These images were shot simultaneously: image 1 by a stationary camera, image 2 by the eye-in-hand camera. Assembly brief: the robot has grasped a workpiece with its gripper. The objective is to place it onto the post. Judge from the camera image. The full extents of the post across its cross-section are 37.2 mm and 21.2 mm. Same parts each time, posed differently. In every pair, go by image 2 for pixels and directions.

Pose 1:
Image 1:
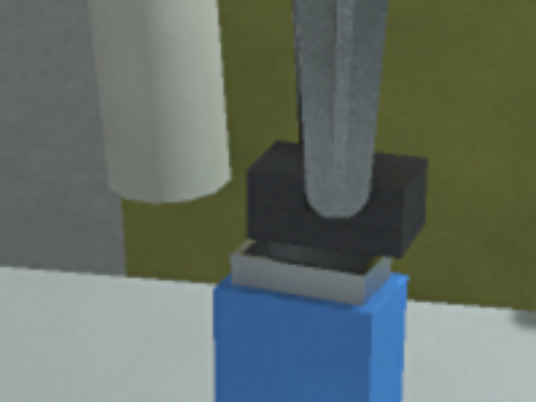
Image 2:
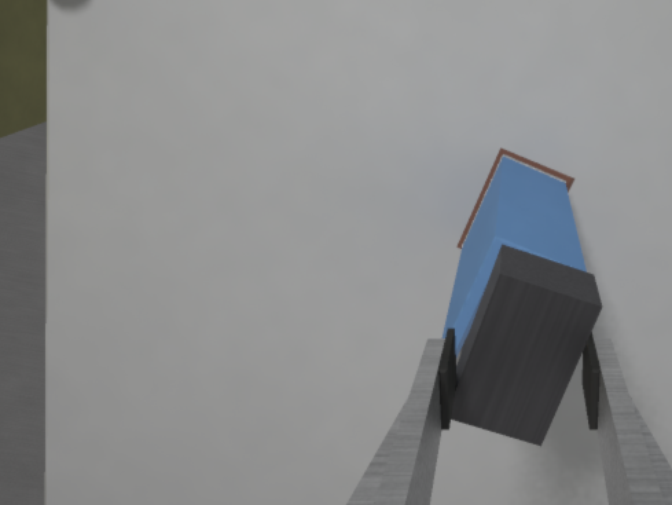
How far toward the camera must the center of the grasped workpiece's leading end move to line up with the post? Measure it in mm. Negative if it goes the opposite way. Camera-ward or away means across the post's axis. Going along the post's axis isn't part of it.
-6.2

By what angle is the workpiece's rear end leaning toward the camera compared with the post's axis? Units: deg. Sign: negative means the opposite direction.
0
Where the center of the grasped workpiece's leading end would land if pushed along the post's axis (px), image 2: [521, 314]

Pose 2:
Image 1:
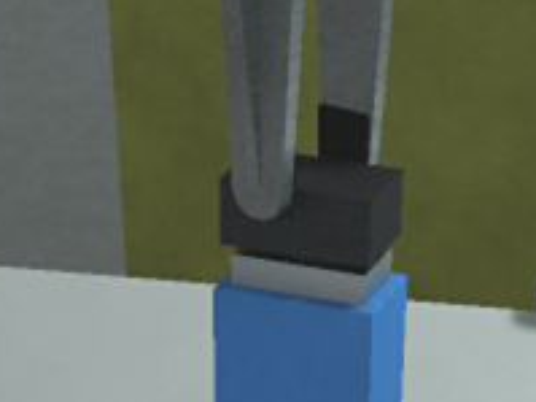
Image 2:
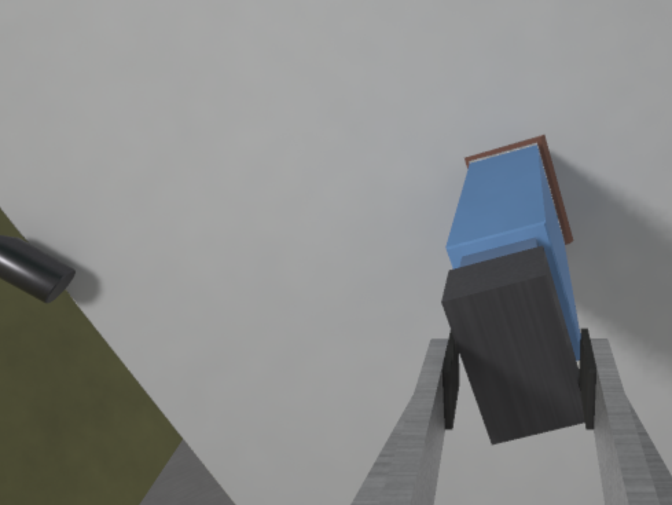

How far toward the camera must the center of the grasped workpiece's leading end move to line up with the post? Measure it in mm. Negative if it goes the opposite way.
0.2

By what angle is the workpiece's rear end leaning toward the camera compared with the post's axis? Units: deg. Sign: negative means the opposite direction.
0
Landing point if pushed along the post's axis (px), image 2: [517, 321]

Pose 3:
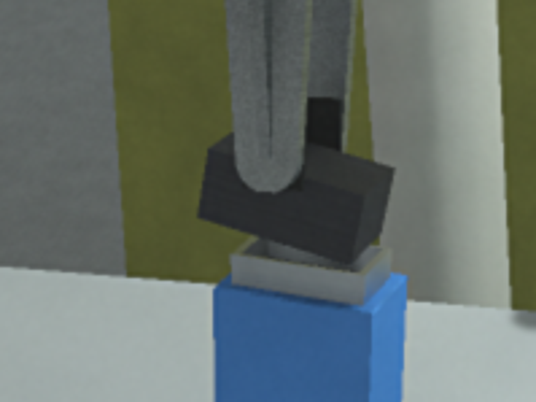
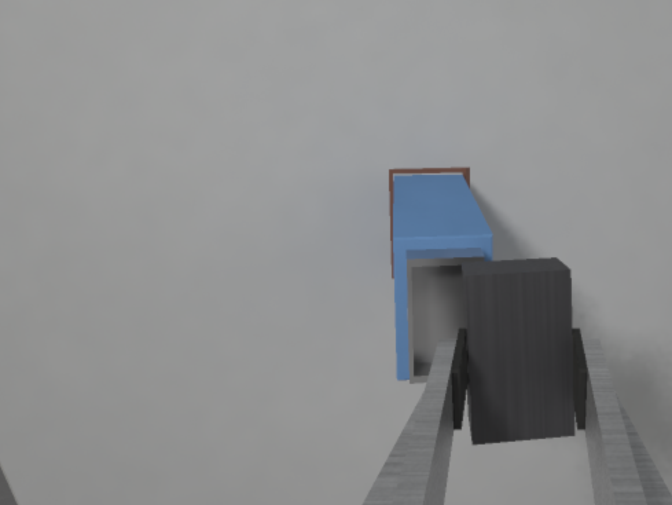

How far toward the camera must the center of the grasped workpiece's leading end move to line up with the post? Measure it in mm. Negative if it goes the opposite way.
4.1

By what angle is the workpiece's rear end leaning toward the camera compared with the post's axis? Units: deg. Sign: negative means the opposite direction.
9
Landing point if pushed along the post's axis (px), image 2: [504, 317]

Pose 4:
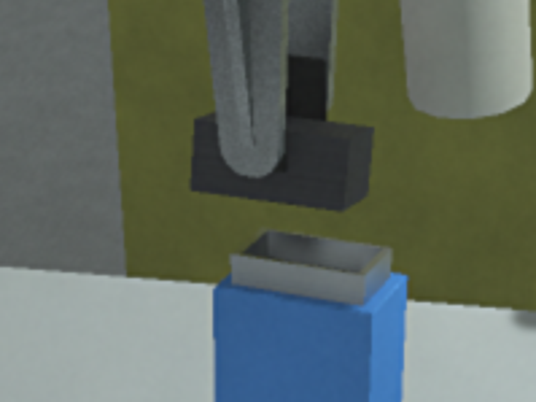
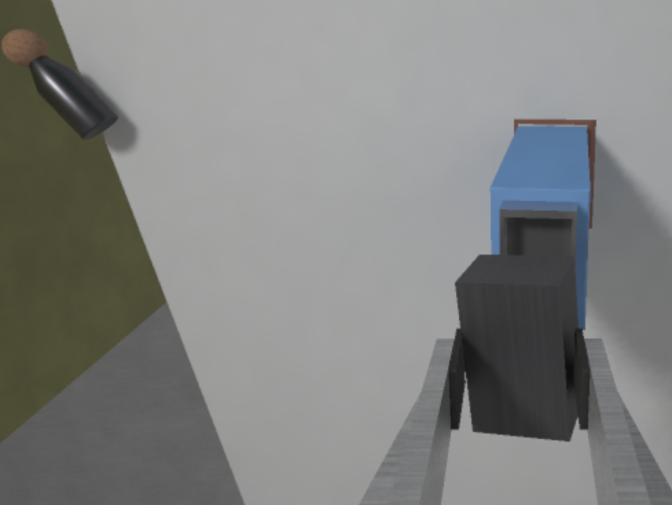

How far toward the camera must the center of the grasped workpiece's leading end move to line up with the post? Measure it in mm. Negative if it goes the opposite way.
9.3
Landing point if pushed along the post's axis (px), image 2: [535, 303]

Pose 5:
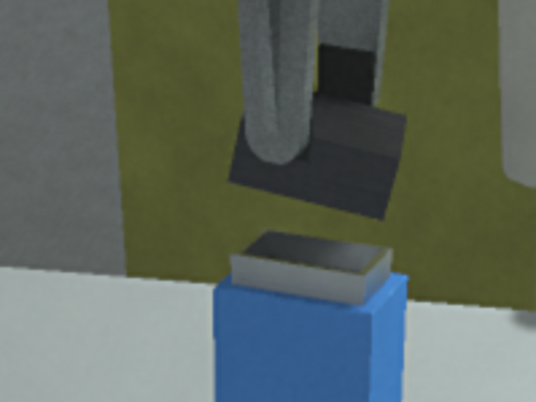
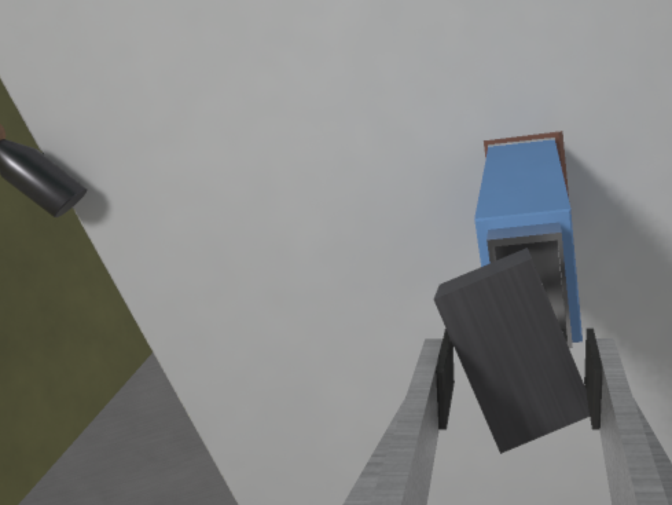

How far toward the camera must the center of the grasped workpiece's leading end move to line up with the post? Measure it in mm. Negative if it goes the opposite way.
3.2

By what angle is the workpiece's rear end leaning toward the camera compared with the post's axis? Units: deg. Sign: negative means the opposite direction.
14
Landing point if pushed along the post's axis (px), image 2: [513, 305]
